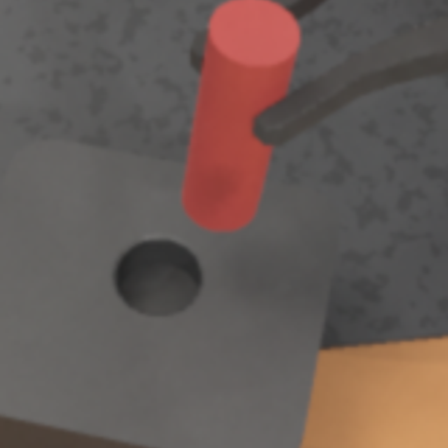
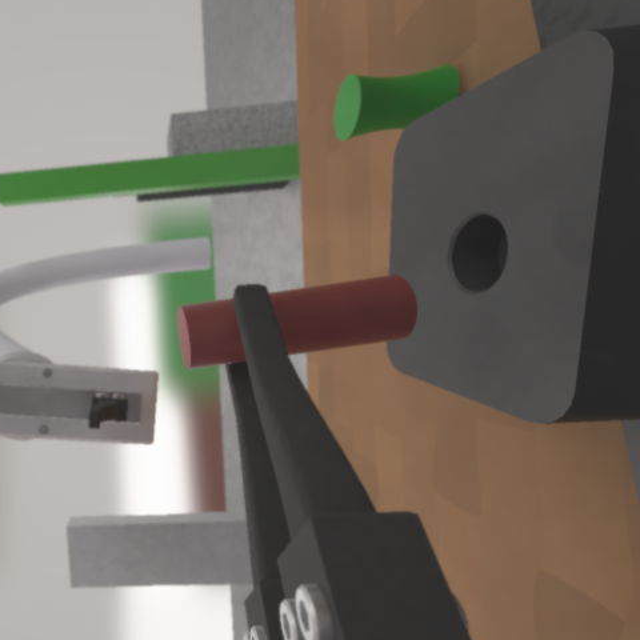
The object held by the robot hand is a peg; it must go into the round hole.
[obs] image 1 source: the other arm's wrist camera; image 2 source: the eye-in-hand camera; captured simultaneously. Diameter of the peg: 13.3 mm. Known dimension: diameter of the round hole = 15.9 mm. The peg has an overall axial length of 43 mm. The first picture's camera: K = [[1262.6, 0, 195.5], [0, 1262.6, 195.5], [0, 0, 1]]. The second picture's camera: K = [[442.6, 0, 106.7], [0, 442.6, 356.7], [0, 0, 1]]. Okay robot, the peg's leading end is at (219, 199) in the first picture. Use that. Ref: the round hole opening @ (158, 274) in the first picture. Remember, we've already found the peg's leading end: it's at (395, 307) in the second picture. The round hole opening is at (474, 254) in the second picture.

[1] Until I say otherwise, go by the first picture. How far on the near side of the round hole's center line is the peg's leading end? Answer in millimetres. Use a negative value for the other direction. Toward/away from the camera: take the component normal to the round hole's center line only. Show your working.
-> The first picture: leading end at (219, 199), round hole at (158, 274)
The second picture: leading end at (395, 307), round hole at (474, 254)
Let g be the gap along the axis, d the offset away from the first picture's camera, and s the offset to the right in the first picture
s ≈ 10.4 mm
In the first picture it looks 12.9 mm out along the axis: 0.46 g + 0.88 d - 0.04 s = 12.9
In the second picture it looks 12.1 mm out along the axis: 0.82 g - 0.56 d - 0.1 s = 12.1
Solving: g = 19.4 mm, d = 5.0 mm
Answer: -5.0

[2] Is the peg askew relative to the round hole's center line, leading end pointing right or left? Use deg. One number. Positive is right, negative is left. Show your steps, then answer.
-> Leading end at (219, 199)
30 mm back along its center line: (242, 89)
If it were straight, that would be at (226, 98)
The difference has a component of 15.5 px right
At about 6.52 px/mm, that's 15.5 / 6.52 = 2.4 mm
Its rear end leans asin(2.4 / 30) = 5° that way, so its leading end points left
Answer: -5

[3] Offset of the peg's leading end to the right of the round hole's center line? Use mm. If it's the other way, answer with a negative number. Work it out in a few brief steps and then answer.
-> Leading end at (219, 199), round hole at (158, 274)
Gap along the axis ≈ 19.3 mm
Pushed straight in, it lands at (215, 253)
Its miss has a component of 56.4 px right
Scale that way ≈ 5.4 px/mm
Offset = 56.4 / 5.4 = 10.4 mm
Answer: 10.4

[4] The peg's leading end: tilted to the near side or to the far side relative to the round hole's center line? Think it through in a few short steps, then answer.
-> Leading end at (219, 199)
30 mm back along its center line: (242, 89)
If it were straight, that would be at (226, 98)
The difference has a component of 9.4 px to the far side
At about 5.3 px/mm, that's 9.4 / 5.3 = 1.8 mm
Its rear end leans asin(1.8 / 30) = 3° that way, so its leading end points to the near side
Answer: Near side
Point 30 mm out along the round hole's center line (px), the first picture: (157, 189)
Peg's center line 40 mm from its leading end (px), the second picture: (200, 335)
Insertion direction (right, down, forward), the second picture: [0.99, -0.06, -0.08]
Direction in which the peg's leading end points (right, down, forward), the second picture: [0.99, -0.14, -0.02]
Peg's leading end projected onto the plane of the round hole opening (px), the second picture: (496, 300)
